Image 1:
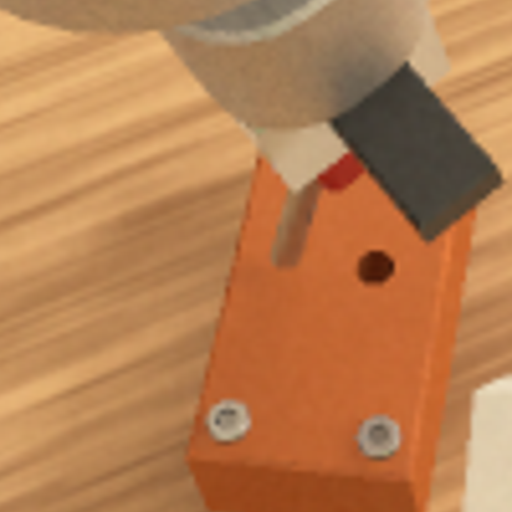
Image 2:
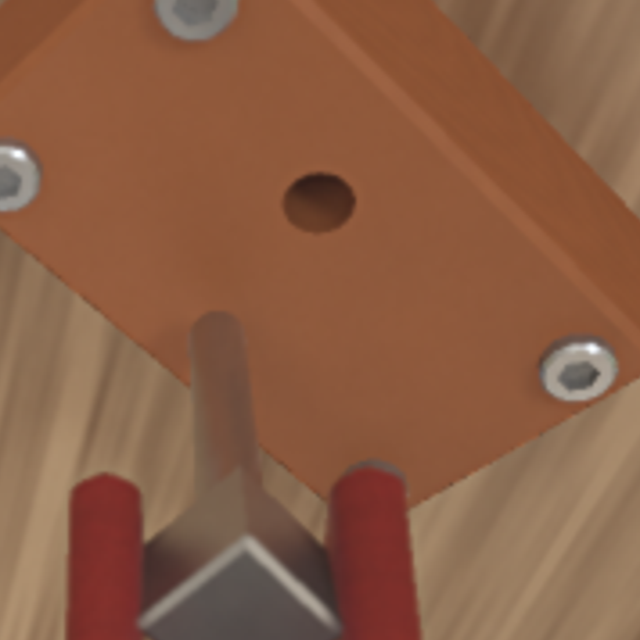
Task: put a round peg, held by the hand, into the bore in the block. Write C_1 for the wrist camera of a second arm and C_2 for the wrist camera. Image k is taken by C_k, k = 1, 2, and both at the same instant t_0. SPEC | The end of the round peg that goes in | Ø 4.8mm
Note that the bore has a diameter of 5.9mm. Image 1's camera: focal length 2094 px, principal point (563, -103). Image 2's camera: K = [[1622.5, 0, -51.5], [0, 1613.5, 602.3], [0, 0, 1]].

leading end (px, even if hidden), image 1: (285, 258)
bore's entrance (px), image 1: (374, 267)
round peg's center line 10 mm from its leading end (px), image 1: (295, 221)
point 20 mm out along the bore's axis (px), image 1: (361, 204)
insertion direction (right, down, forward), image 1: [0.03, 0.61, 0.79]
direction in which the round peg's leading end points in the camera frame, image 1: [-0.25, 0.66, 0.70]
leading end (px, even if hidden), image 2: (216, 334)
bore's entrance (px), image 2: (318, 203)
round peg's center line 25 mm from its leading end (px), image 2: (226, 456)
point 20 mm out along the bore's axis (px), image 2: (310, 350)
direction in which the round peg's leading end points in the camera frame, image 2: [0.11, -0.51, 0.86]
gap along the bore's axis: 4 mm
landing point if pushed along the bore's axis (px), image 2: (220, 304)
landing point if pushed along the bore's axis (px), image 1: (288, 271)
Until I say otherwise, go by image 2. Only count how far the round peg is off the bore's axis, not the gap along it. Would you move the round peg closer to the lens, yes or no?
Yes
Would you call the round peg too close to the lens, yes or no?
No
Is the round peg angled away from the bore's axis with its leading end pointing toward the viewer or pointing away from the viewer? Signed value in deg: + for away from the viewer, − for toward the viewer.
16
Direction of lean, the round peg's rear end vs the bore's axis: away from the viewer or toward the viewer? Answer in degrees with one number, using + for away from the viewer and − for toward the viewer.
-16
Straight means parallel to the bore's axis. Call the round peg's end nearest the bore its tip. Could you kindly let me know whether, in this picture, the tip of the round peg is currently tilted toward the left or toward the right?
The tip is tilted toward the left.
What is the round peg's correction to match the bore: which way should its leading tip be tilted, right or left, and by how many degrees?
Right, 5 degrees
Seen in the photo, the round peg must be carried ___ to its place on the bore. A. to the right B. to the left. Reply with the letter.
A
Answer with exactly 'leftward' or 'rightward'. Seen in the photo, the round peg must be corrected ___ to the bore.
rightward
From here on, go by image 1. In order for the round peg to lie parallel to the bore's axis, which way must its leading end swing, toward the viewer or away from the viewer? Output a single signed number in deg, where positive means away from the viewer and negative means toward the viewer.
1
